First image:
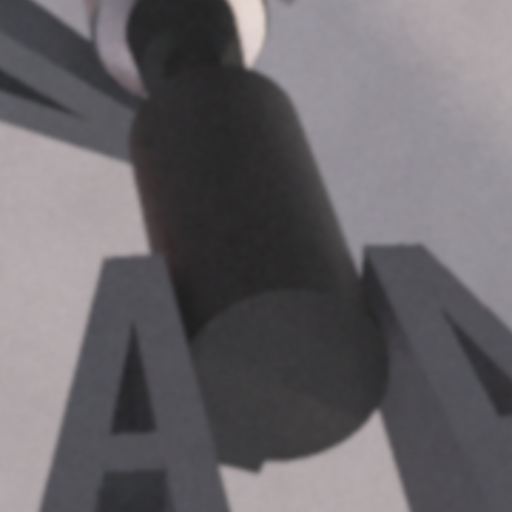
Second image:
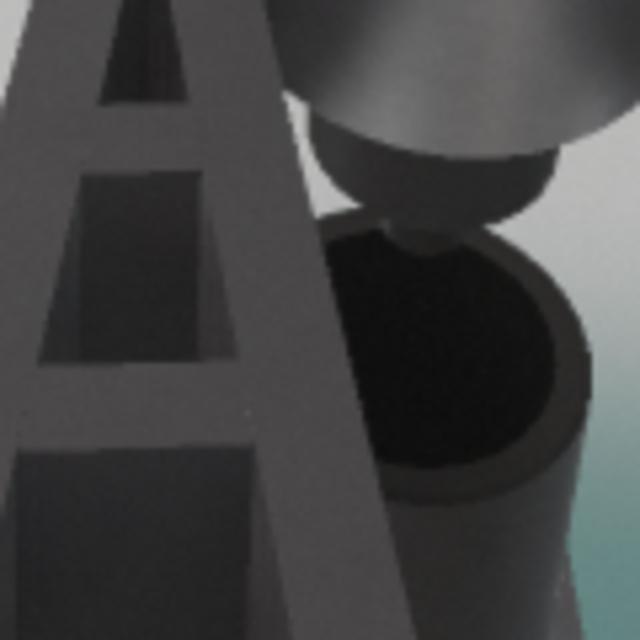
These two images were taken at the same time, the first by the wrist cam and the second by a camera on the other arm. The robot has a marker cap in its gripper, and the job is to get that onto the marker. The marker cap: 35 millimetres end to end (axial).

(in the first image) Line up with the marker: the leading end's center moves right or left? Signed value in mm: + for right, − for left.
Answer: 0
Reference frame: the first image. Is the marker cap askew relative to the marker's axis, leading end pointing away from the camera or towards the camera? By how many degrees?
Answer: Towards, 0.5°
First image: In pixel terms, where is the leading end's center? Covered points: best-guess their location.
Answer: (214, 138)
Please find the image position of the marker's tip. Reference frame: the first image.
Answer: (201, 96)
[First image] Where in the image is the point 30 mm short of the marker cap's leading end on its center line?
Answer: (273, 339)
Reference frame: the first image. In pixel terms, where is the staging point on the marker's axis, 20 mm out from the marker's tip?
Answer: (236, 209)
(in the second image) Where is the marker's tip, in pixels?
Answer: (422, 222)
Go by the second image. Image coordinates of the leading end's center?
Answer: (410, 344)
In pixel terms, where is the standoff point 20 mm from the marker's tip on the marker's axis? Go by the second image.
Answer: (392, 517)
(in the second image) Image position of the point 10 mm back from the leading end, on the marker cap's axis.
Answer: (392, 488)
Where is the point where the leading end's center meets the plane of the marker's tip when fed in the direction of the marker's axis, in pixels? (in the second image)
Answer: (422, 222)
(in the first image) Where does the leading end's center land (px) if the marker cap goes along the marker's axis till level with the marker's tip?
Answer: (201, 96)
